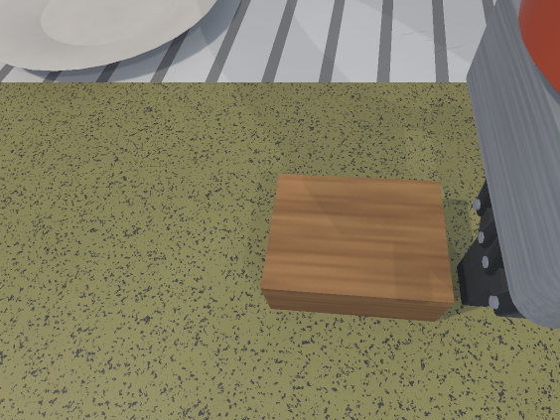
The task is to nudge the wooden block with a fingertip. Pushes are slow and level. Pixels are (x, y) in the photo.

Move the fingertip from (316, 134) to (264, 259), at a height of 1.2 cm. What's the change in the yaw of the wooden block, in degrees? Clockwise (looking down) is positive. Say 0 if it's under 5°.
-45
